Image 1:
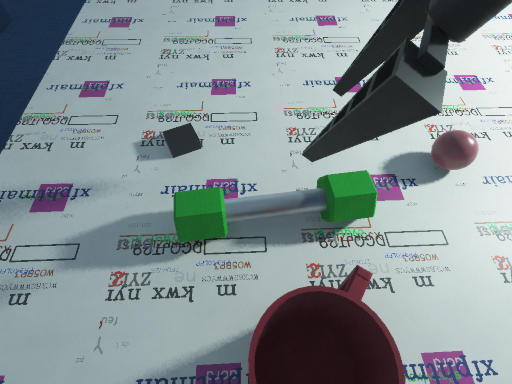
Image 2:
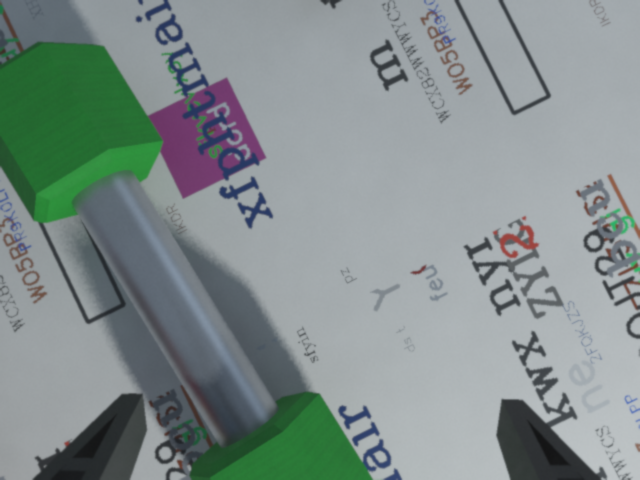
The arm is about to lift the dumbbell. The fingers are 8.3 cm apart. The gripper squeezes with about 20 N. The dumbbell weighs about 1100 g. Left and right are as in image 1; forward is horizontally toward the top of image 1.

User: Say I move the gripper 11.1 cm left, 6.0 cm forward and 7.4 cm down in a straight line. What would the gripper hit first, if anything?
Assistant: Nothing
